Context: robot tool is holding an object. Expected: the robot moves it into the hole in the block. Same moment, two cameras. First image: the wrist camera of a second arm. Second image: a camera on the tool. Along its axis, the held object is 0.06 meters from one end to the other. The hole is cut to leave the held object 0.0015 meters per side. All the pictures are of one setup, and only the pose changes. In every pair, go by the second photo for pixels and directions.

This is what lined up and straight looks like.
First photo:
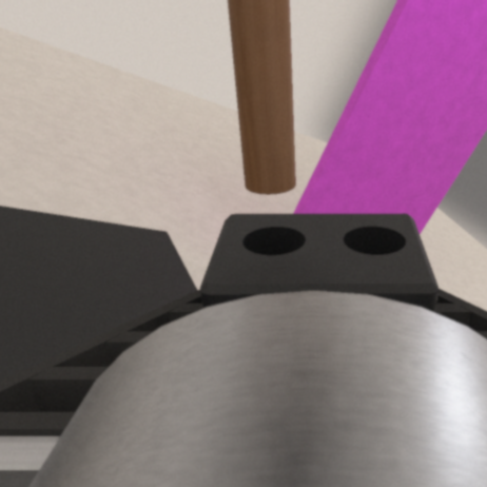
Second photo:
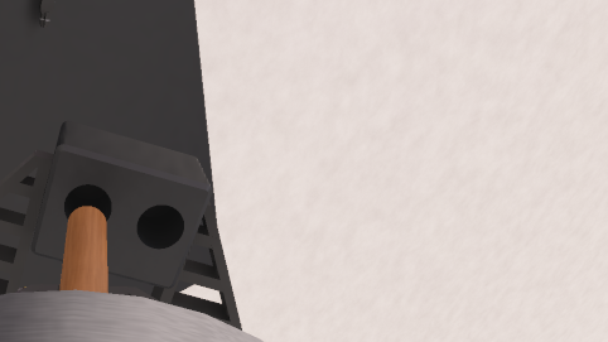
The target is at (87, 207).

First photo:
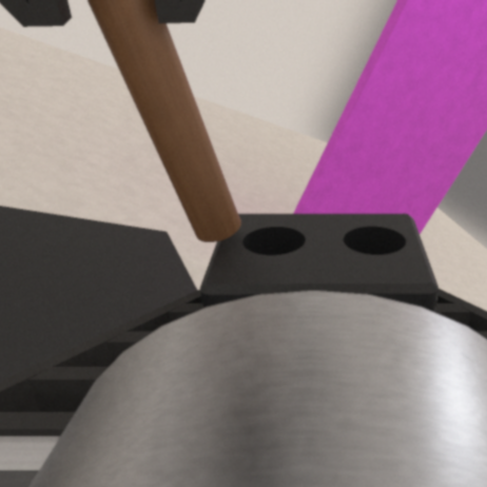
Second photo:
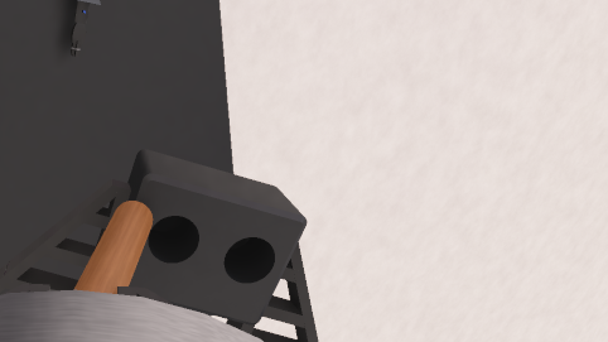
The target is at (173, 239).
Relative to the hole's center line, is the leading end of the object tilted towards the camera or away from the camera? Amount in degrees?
2 degrees towards

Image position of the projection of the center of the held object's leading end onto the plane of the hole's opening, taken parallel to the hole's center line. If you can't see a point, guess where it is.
(133, 217)

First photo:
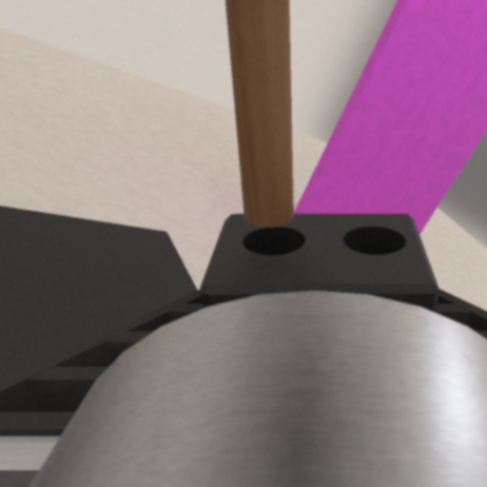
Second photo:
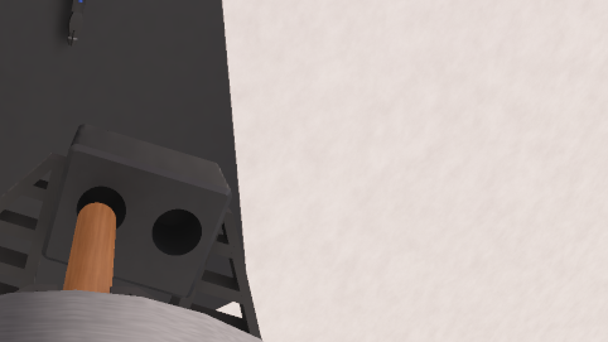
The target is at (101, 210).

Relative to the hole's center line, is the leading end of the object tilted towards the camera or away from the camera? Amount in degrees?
4 degrees towards

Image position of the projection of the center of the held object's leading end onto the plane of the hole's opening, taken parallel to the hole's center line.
(98, 213)
